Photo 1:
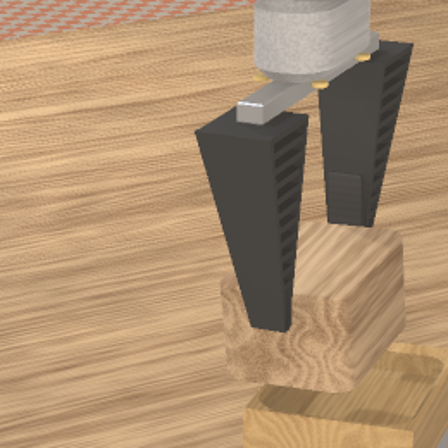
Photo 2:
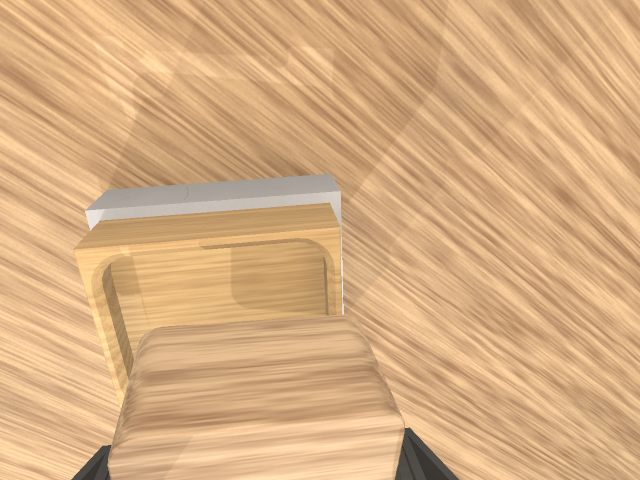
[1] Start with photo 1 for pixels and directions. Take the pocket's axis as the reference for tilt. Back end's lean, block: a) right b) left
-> b
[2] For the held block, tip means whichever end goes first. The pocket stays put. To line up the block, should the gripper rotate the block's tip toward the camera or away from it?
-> Rotate the tip 3° toward the camera.
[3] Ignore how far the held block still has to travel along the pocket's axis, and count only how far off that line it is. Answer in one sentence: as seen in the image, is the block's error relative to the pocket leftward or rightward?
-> Its error is leftward.
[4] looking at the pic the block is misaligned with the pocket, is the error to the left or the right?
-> to the left
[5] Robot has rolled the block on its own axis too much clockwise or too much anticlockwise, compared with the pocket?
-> clockwise
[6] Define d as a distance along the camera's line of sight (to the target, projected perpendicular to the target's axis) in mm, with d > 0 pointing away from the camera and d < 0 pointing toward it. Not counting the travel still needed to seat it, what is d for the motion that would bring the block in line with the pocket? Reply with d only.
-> 4.6
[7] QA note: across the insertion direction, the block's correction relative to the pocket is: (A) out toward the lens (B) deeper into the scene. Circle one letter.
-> B
